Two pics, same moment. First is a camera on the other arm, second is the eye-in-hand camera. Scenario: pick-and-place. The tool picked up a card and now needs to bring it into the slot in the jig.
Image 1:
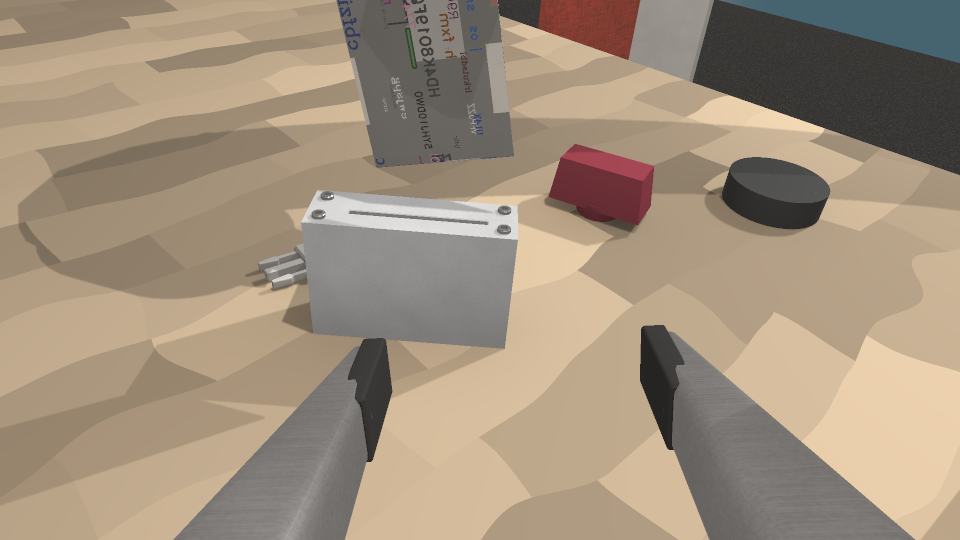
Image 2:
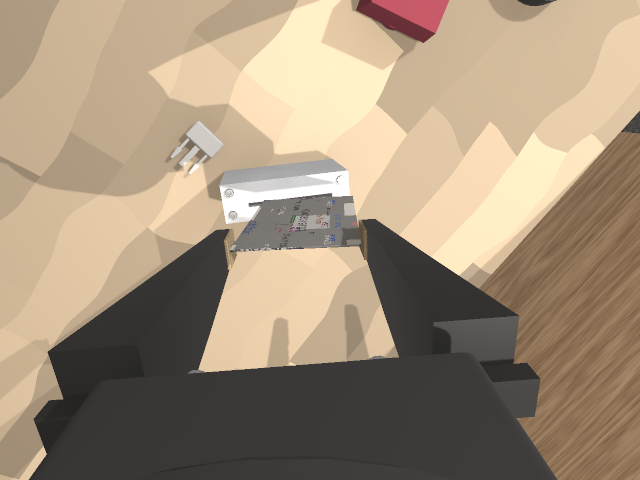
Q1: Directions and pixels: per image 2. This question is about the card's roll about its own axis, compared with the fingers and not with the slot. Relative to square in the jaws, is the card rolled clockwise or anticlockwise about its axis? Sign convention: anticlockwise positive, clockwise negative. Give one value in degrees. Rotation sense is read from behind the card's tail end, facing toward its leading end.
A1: 0
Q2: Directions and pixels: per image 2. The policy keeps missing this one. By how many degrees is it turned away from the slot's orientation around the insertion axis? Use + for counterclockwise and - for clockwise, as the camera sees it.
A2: -2°
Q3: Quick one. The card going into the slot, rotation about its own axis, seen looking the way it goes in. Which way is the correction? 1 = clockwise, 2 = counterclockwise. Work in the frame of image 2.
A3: 2
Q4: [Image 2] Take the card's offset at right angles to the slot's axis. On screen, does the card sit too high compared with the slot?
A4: Yes
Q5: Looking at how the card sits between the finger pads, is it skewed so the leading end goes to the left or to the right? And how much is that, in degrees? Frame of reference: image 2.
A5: 5° right
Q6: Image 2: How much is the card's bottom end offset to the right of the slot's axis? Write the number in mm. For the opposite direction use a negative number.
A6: 9
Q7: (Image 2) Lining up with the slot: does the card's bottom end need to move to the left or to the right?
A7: left
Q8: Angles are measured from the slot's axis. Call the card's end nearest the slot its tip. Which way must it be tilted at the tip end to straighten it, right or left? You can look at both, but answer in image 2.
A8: left
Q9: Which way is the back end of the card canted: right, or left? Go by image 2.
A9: It's canted left.
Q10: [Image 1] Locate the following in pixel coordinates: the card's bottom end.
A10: (444, 161)
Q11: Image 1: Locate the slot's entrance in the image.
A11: (418, 217)
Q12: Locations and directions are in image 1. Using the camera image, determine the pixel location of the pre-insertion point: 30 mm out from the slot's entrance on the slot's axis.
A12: (419, 148)
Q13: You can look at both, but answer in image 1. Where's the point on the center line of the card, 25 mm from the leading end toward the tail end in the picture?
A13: (433, 99)
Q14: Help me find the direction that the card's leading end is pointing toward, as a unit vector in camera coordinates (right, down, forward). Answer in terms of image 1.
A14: [0.12, 0.82, 0.57]
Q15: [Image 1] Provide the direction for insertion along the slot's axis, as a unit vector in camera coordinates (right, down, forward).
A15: [-0.07, 0.81, 0.58]
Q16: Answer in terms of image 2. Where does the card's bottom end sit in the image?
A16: (308, 198)
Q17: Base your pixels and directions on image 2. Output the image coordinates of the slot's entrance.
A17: (290, 200)
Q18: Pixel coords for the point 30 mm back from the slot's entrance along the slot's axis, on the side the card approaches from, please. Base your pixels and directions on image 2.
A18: (295, 211)
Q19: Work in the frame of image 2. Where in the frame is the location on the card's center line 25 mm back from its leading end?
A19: (305, 209)
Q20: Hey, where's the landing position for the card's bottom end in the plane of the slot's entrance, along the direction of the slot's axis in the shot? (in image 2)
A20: (303, 190)
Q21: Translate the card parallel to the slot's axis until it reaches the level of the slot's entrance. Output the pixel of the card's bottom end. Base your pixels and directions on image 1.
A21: (442, 212)
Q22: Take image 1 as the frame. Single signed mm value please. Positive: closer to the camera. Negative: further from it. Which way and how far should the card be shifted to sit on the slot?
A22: 4
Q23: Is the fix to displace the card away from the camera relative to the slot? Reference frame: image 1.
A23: No
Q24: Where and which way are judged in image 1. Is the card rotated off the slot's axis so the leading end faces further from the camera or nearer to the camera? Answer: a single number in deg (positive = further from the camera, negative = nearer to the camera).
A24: -2
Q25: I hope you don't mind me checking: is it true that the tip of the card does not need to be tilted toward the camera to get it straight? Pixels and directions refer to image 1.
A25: Yes
